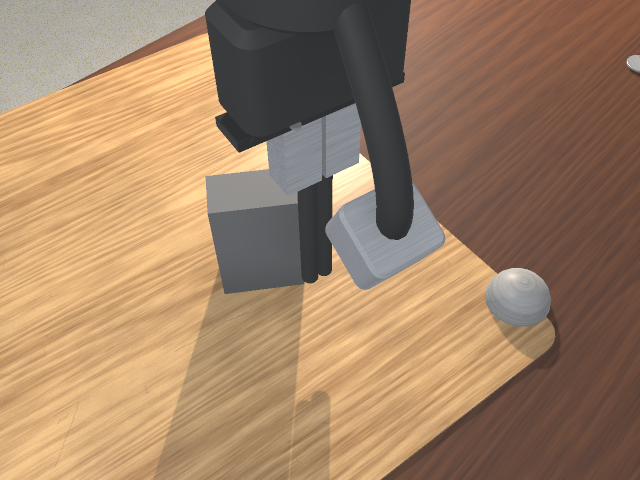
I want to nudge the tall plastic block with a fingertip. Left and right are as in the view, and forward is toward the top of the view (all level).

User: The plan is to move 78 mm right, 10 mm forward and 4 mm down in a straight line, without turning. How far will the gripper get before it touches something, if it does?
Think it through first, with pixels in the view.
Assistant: Path of the gripper's tip: (316, 273) to (446, 262)
Height above the table: 34 mm to 29 mm
Nothing is in the way.
Answer: All the way
